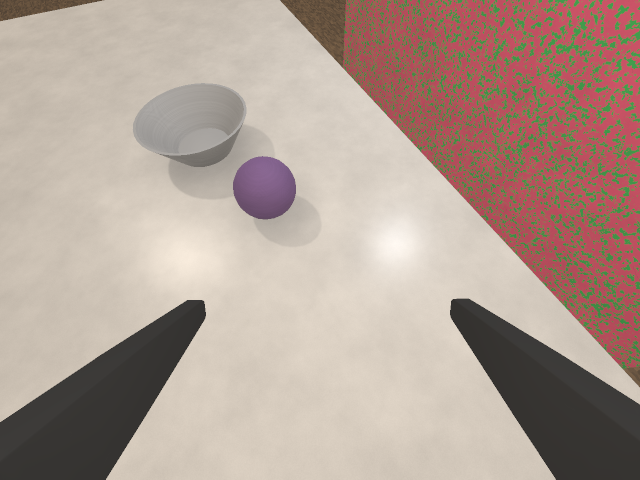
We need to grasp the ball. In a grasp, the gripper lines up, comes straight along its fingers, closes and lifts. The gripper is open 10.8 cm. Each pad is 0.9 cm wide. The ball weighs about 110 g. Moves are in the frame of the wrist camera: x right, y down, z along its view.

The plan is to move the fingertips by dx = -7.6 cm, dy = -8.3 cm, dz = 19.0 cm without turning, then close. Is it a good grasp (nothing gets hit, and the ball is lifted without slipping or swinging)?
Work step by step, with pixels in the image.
Open fingertips: (205, 191) and (302, 190)
Their height above the table: 4.2 cm
Way in: clear.
The fingers overlap it by 2.3 cm from their tips.
Width at the pads: 6.4 cm
Once gripped, the pads press on it about 20° from head-on.
Weight: about 110 g
Center of mass: (265, 188)
The pads can hold that.
Answer: Yes
